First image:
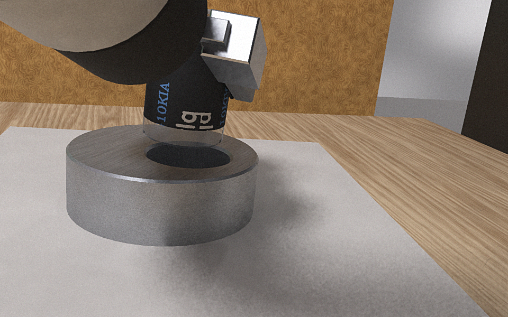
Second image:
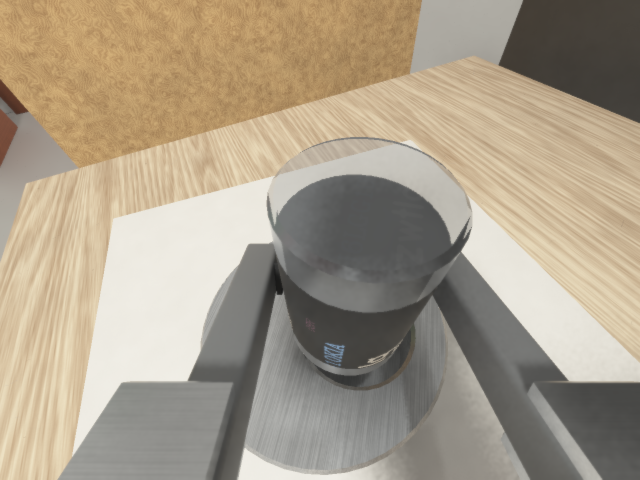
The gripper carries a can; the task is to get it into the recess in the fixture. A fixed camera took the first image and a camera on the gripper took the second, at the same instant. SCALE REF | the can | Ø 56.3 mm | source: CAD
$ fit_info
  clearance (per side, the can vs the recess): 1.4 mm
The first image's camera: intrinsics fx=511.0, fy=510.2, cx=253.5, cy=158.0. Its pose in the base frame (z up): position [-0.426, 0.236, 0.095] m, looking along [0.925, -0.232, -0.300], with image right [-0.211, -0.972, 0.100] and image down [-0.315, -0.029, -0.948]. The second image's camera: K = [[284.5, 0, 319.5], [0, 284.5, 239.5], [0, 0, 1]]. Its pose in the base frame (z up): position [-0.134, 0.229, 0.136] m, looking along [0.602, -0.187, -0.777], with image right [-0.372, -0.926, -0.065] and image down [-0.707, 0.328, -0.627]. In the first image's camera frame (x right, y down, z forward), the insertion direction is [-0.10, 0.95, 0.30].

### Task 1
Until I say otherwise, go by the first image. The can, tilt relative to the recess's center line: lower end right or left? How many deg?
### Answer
Left, 3°
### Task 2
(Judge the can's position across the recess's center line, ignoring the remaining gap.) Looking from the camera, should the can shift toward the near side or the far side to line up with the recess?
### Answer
Near side
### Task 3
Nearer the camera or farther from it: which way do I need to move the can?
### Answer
Nearer the camera.
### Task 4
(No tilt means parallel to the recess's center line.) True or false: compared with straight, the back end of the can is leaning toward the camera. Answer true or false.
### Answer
true
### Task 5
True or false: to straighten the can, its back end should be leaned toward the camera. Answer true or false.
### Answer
false
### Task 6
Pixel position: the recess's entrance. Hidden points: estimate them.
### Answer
(188, 153)
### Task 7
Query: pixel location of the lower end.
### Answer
(182, 135)
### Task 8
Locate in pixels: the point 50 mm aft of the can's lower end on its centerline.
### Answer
(191, 65)
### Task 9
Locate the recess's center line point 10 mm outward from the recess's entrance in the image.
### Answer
(189, 140)
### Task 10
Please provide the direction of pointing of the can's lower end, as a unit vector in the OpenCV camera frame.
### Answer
[-0.16, 0.93, 0.32]
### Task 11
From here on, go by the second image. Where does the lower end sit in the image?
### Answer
(345, 317)
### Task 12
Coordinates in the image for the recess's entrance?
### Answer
(355, 326)
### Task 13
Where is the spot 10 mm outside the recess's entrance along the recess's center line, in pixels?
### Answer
(356, 318)
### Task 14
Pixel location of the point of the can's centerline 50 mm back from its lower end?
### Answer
(355, 263)
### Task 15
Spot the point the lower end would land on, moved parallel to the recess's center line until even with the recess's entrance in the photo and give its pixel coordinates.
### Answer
(345, 326)
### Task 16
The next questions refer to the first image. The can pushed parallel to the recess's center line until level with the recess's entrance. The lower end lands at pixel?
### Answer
(181, 152)
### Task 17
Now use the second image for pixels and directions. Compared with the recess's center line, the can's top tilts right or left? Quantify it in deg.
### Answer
Right, 4°
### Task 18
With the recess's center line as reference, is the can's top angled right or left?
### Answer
Right
